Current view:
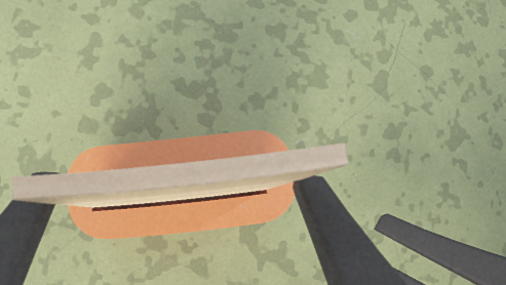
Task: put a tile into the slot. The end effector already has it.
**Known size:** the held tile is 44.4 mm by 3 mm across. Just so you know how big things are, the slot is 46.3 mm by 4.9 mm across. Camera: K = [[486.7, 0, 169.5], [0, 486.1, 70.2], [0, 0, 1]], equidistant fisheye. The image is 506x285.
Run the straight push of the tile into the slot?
Yes. It's lined up and straight, so guide it straight in.
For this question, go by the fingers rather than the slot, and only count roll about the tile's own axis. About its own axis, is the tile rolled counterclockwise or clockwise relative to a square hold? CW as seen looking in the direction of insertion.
counterclockwise
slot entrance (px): (178, 194)
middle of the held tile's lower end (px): (178, 193)
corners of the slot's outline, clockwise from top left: (90, 193), (264, 175), (267, 193), (92, 211)
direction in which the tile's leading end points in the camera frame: [0.01, 0.29, 0.96]
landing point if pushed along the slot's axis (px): (178, 194)
